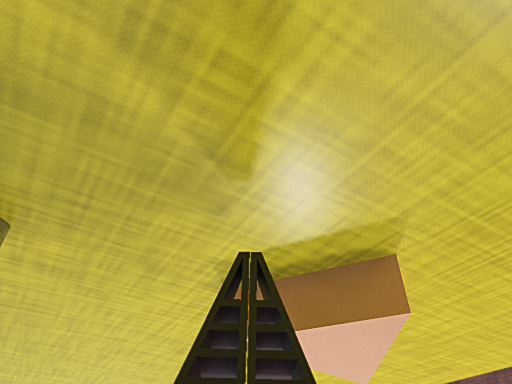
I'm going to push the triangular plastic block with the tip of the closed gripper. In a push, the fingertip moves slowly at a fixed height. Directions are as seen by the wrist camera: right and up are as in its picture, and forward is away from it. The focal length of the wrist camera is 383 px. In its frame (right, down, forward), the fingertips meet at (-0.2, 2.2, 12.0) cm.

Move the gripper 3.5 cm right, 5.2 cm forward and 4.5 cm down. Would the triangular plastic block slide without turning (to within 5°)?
Yes

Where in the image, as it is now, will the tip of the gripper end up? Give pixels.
(330, 340)
